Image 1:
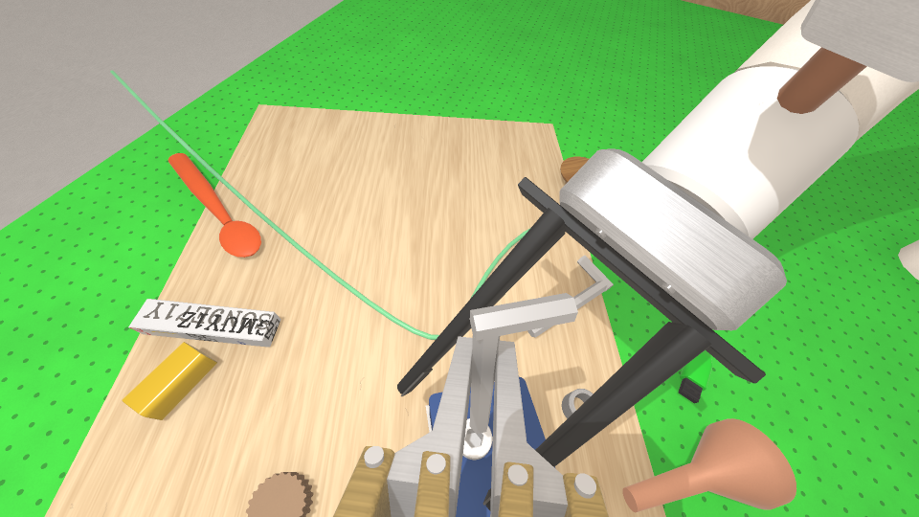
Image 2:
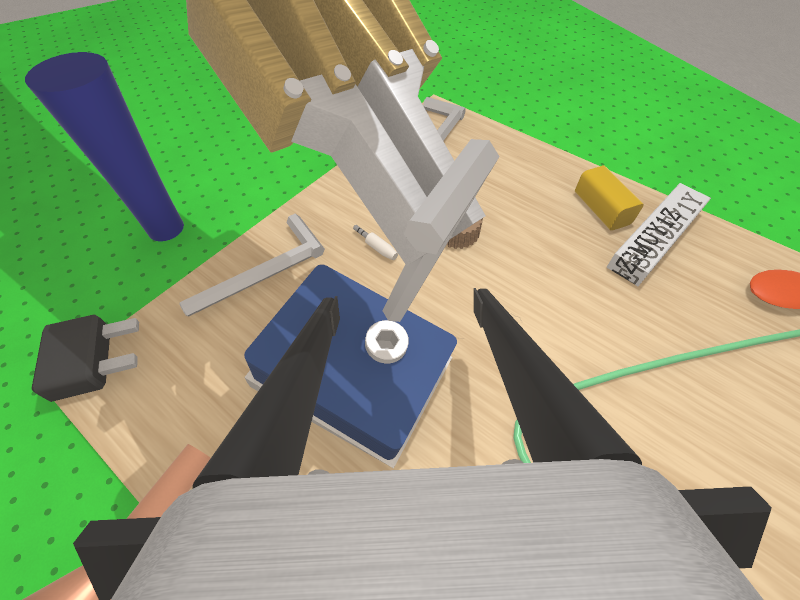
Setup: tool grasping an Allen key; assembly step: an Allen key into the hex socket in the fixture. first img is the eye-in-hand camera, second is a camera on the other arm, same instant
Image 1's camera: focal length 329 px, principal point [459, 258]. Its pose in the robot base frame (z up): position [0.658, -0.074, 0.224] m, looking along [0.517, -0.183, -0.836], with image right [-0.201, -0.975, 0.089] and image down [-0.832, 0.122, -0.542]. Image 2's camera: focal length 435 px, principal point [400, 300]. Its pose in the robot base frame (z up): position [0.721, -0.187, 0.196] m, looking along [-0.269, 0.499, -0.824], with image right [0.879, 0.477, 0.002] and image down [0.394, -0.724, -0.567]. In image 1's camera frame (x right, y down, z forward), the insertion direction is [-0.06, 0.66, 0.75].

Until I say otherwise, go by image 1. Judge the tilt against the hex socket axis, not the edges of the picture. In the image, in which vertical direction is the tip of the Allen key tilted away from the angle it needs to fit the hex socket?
Down
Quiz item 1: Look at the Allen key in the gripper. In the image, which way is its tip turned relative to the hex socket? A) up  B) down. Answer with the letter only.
B
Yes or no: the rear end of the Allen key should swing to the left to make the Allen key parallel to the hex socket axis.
no
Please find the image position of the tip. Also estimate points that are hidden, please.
[479, 424]
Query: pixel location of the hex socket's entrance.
[474, 437]
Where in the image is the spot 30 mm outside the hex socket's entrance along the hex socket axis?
[480, 421]
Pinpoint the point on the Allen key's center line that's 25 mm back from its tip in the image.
[481, 401]
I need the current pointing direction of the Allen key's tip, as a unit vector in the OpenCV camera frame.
[0.01, 0.74, 0.67]
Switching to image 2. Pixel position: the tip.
[393, 312]
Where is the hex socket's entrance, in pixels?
[387, 339]
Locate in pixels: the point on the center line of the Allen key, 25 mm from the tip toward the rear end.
[410, 281]
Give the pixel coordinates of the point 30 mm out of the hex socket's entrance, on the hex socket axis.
[395, 307]
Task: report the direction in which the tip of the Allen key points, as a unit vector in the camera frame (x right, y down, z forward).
[-0.26, 0.47, 0.84]
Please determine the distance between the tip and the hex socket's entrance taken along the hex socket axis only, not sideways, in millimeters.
25
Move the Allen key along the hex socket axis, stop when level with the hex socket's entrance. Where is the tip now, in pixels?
[387, 338]
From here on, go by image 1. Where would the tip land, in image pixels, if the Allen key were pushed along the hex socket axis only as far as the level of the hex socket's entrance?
[474, 437]
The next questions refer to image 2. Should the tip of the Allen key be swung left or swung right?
It should be swung right.
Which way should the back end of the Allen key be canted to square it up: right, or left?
It should be canted left.
